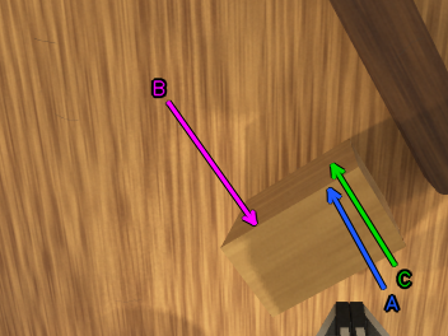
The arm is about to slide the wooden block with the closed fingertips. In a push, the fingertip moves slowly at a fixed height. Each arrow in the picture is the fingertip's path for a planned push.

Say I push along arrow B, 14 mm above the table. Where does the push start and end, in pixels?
From [168, 102] to [254, 223]

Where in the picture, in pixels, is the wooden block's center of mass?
[314, 219]

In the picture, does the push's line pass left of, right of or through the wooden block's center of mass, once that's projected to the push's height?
Left of it

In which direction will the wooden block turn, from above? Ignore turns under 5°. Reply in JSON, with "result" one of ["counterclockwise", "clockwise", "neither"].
{"result": "counterclockwise"}
